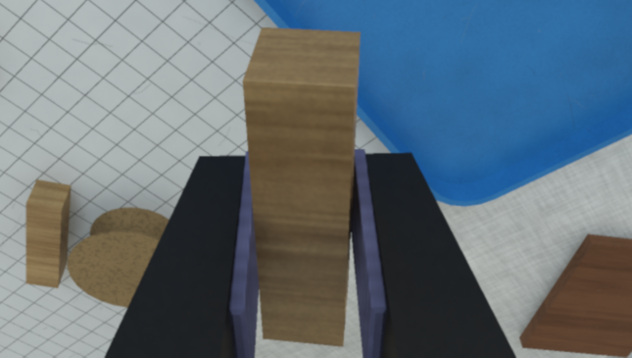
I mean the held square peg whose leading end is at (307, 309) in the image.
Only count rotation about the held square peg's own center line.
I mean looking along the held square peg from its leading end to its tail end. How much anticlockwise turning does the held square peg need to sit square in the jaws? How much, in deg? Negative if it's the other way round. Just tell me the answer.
-7.3
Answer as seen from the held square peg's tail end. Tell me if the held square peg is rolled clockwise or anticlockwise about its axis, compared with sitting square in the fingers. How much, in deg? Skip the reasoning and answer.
Clockwise, 7.3°
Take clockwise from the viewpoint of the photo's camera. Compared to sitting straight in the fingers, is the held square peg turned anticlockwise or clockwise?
Clockwise
